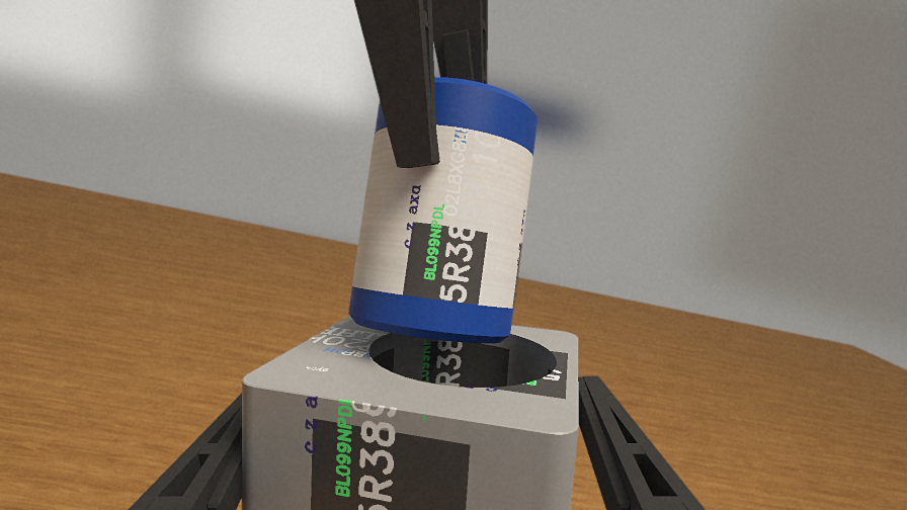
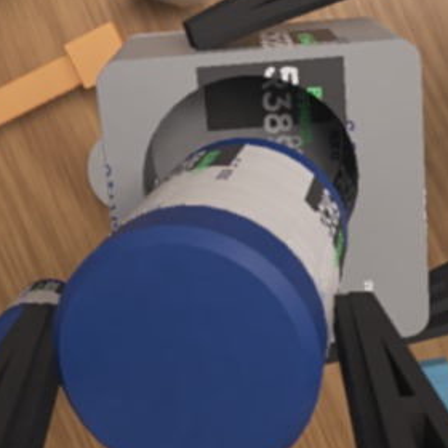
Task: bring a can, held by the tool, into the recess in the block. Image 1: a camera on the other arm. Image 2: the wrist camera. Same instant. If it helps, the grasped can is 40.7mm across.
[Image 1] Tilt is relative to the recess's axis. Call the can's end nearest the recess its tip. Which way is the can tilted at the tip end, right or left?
Left
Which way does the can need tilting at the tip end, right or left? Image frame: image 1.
Right
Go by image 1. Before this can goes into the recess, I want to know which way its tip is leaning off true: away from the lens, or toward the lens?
Toward the lens
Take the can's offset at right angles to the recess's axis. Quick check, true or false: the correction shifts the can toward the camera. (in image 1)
True
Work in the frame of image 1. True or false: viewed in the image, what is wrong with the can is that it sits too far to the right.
False
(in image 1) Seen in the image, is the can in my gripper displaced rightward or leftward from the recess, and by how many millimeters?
Leftward, 8.8 mm
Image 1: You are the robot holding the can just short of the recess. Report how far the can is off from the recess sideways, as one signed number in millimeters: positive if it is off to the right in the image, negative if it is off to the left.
-8.8 mm
